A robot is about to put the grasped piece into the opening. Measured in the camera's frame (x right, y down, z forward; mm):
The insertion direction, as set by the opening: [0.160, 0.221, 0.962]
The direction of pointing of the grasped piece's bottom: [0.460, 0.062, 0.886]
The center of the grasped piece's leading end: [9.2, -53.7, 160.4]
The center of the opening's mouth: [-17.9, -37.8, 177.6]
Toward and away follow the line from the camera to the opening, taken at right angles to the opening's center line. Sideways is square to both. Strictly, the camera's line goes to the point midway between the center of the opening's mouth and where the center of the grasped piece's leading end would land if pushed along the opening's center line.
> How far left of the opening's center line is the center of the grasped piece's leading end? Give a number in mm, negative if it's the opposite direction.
-32.1
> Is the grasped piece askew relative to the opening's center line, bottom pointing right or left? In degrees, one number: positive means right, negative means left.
20.0
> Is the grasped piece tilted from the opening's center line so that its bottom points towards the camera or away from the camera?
away
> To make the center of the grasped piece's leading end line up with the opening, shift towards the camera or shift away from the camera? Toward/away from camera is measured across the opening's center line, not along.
towards
